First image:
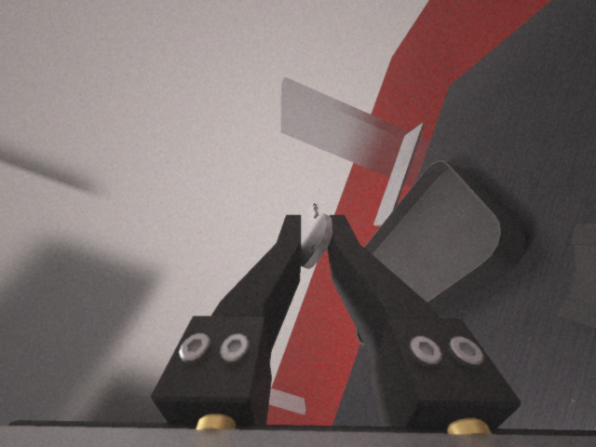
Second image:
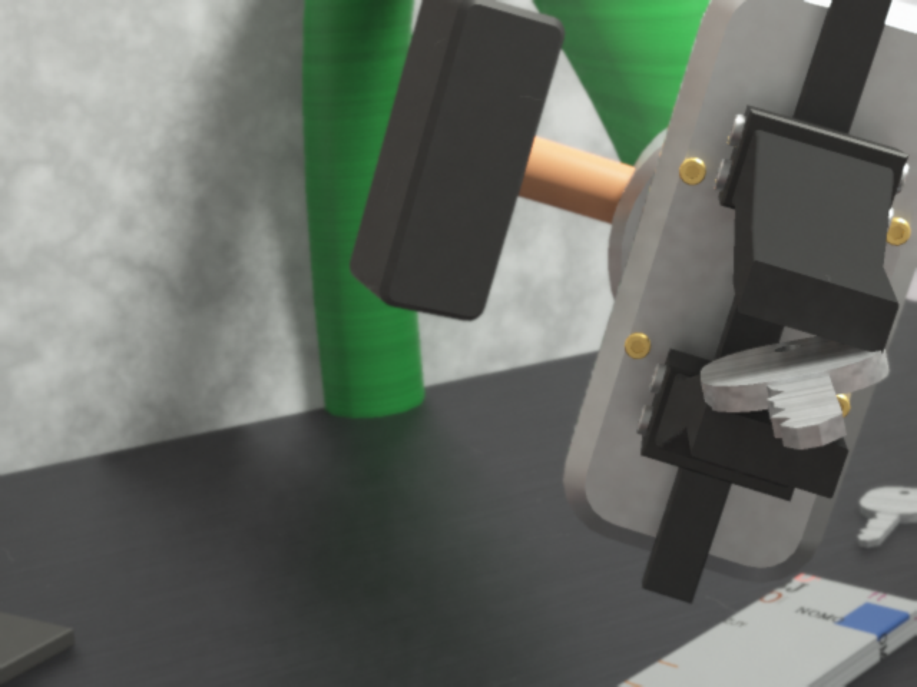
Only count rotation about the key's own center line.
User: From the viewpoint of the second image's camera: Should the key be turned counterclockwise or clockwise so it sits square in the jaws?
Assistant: clockwise

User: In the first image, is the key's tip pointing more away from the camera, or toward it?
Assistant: away

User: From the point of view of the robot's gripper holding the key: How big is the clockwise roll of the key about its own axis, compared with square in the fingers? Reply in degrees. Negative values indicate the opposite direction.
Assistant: 28.8

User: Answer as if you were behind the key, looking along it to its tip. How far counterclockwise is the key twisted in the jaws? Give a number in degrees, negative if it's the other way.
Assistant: -28.8
